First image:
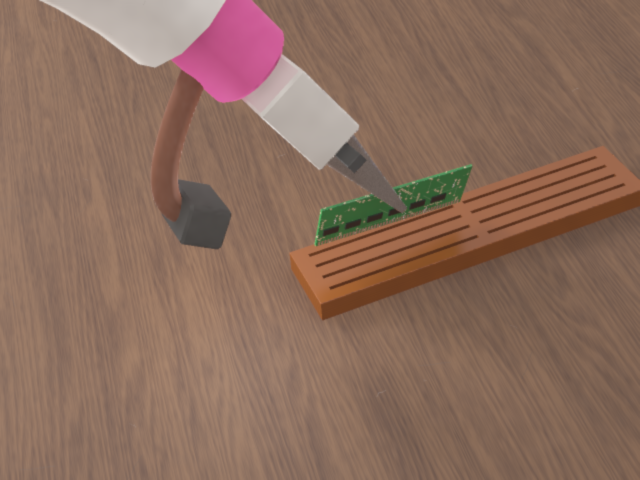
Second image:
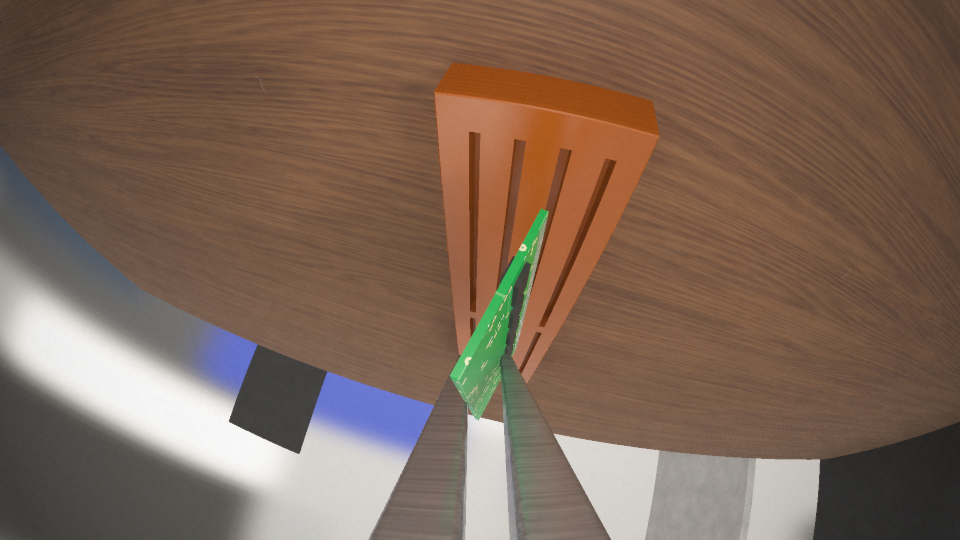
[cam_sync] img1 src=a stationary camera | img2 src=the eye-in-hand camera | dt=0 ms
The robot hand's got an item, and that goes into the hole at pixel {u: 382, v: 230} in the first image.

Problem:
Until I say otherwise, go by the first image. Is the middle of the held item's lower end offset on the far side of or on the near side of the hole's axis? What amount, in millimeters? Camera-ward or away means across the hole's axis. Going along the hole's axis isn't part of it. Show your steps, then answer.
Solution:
The first image: leading end at [388, 223], hole at [382, 230]
The second image: leading end at [524, 304], hole at [566, 271]
Let g be the gap along the axis, d the offset away from the first image's camera, and s the offset to the right in the first image
s ≈ 3.9 mm
In the first image it looks 4.2 mm out along the axis: 0.74 g + 0.68 d = 4.2
In the second image it looks -10.9 mm across the axis (right is positive): 0.83 d - 0.55 s = -10.9
Solving: g = 15.4 mm, d = -10.5 mm
So: 10.5 mm to the near side
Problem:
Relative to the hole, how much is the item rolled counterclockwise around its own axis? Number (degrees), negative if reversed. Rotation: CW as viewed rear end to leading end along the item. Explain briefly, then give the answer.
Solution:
Across its leading end, its midline runs from [318, 244] to [455, 202]
Matched to the hole, that would run from [318, 243] to [456, 203]
So it's rolled about 1° counterclockwise
So: 1
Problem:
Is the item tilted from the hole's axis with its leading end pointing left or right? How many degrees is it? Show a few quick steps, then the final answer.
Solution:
Leading end at [388, 223]
30 mm back along its center line: [397, 191]
If it were straight, that would be at [387, 184]
The difference has a component of 9.2 px right
At about 1.76 px/mm, that's 9.2 / 1.76 = 5.2 mm
Its rear end leans asin(5.2 / 30) = 10° that way, so its leading end points left
So: 10° left
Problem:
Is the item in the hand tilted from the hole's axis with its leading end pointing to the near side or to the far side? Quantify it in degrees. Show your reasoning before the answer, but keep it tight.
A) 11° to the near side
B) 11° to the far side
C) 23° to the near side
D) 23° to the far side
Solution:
Leading end at [388, 223]
30 mm back along its center line: [397, 191]
If it were straight, that would be at [387, 184]
The difference has a component of 6.6 px to the near side
At about 1.14 px/mm, that's 6.6 / 1.14 = 5.8 mm
Its rear end leans asin(5.8 / 30) = 11° that way, so its leading end points to the far side
So: B
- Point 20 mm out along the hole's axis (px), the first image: [381, 205]
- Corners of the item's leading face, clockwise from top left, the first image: [318, 243], [455, 201], [456, 203], [319, 245]
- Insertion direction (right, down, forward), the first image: [0.07, 0.73, 0.68]
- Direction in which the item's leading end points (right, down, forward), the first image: [-0.10, 0.57, 0.81]
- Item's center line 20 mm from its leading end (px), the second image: [494, 363]
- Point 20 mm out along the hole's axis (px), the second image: [558, 327]
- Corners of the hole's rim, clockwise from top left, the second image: [603, 163], [614, 166], [544, 326], [539, 324]
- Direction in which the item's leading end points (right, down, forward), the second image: [0.46, -0.80, 0.37]
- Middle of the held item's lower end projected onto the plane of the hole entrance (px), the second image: [532, 262]
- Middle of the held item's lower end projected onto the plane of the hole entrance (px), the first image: [389, 242]
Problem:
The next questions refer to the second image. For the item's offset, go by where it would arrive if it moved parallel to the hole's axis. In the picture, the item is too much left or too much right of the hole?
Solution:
Too much left
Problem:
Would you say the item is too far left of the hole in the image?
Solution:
Yes
